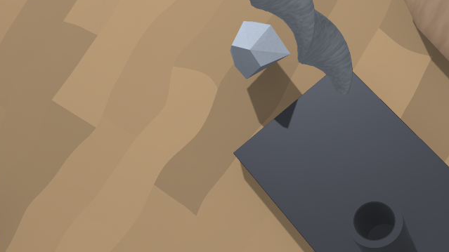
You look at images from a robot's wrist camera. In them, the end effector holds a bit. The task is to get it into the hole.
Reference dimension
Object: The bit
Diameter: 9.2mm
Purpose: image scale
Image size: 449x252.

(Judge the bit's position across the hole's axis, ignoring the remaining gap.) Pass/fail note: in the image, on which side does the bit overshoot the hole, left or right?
Right
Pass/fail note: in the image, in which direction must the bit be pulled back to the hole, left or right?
Left
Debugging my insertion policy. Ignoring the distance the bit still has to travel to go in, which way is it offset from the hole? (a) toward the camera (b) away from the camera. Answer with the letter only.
b
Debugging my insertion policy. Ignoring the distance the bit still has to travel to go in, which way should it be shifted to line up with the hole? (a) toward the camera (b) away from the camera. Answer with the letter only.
a
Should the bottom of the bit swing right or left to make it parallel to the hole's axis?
Left
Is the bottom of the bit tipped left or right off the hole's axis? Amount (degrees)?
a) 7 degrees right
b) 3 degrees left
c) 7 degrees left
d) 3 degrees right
a
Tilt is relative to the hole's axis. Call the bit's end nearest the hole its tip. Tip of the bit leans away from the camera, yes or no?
No
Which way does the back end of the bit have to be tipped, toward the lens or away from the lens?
Toward the lens
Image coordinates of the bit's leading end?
(340, 75)
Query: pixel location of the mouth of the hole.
(374, 220)
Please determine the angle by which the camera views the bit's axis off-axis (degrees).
28 degrees
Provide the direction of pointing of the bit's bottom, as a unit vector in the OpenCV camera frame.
[0.49, 0.26, 0.83]
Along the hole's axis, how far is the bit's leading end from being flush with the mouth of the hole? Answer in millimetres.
Can't tell exactly from nearly end-on: probably 61 to 83 mm. A side view would help.
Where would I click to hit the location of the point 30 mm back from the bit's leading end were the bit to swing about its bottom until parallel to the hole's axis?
(311, 2)
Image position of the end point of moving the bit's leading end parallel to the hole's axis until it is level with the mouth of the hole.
(378, 171)
